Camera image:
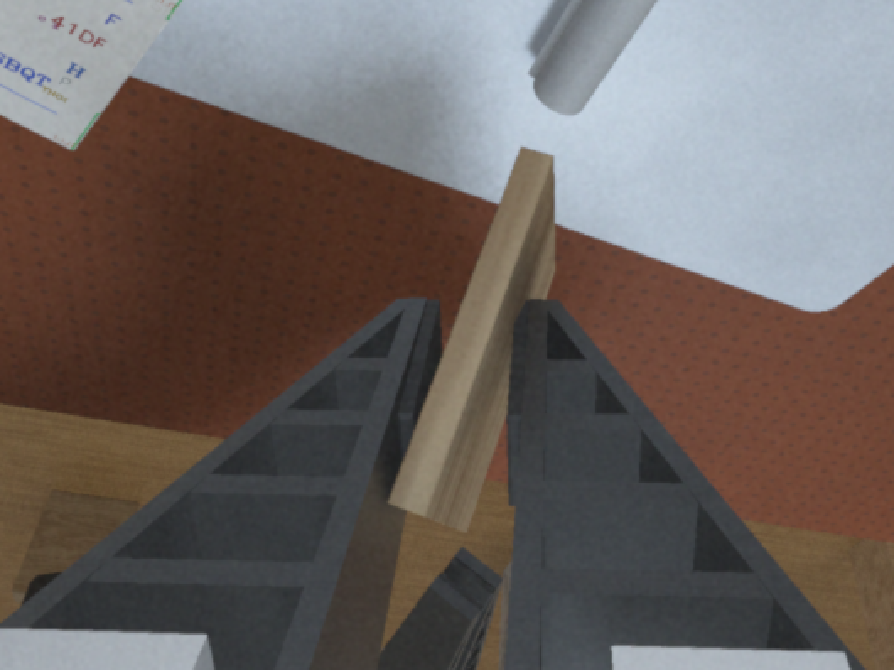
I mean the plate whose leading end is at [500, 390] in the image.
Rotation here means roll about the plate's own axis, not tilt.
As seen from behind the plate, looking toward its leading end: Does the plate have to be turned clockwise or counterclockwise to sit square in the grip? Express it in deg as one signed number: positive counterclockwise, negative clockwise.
+17.8

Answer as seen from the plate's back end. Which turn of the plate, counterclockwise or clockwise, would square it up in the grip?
counterclockwise

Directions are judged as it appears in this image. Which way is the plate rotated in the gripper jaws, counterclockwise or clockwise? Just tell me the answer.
clockwise

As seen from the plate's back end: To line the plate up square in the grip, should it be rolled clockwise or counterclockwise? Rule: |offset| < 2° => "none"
counterclockwise
